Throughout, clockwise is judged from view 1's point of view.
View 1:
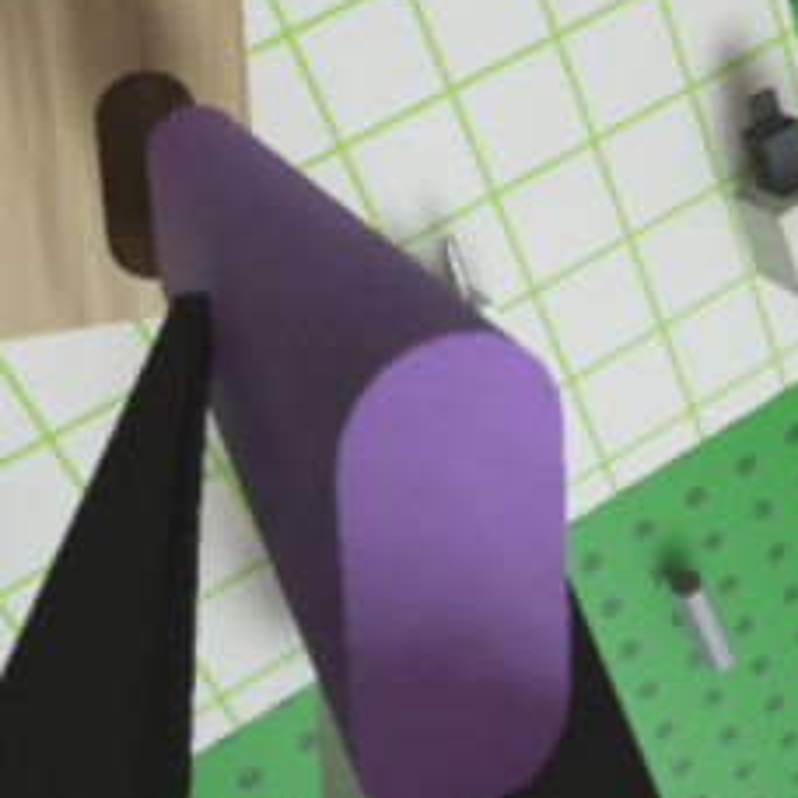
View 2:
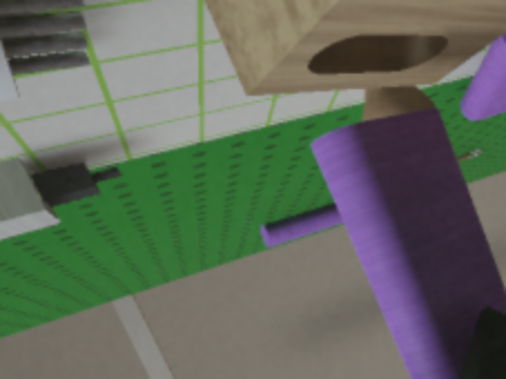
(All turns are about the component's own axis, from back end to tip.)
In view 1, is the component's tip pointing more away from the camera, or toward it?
away

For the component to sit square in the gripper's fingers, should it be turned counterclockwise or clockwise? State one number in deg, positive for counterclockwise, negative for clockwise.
-3
